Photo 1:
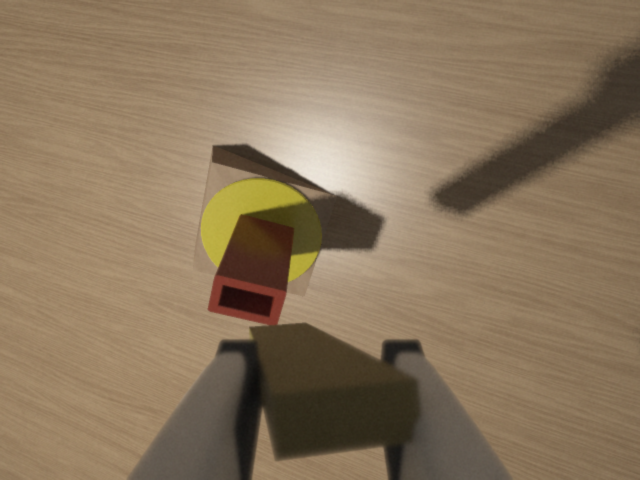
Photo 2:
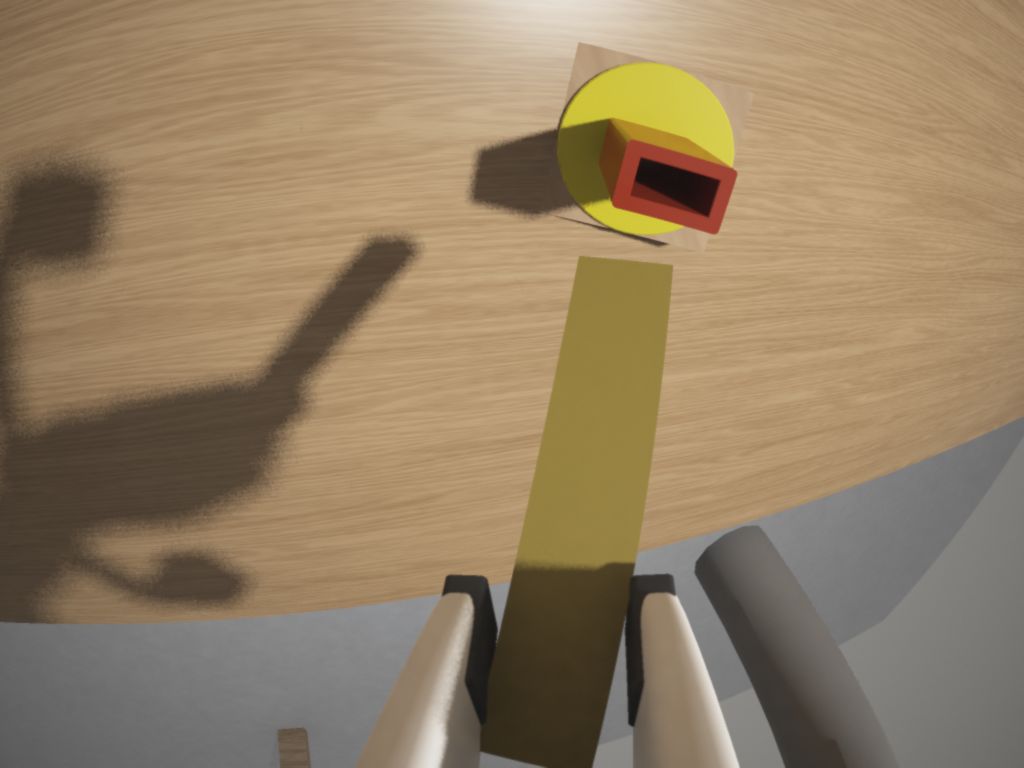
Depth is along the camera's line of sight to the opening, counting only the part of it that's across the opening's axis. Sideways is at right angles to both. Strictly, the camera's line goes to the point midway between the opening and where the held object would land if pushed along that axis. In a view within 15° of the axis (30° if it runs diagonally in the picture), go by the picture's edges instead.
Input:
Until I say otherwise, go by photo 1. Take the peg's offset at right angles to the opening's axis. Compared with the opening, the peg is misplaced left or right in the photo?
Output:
Right
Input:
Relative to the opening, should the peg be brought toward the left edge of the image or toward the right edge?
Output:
It should be brought toward the left edge.
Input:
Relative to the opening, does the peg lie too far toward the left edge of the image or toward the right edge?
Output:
It lies too far toward the right edge.
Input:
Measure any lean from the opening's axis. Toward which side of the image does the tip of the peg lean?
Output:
Left
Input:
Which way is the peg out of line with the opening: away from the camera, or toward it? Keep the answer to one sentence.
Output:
It is out of line toward the camera.
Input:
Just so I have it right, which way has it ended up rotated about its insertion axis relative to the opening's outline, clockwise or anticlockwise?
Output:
Anticlockwise
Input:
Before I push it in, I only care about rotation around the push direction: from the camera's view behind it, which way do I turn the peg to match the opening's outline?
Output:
Clockwise
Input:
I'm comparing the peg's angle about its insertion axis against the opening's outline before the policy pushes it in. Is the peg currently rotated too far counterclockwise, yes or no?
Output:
Yes.
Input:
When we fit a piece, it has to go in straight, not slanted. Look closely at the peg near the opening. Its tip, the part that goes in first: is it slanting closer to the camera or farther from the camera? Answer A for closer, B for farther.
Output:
B
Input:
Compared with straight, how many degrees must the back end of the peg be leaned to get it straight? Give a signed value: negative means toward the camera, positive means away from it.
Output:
+35°
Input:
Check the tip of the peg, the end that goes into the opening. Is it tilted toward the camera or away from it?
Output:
Away from it
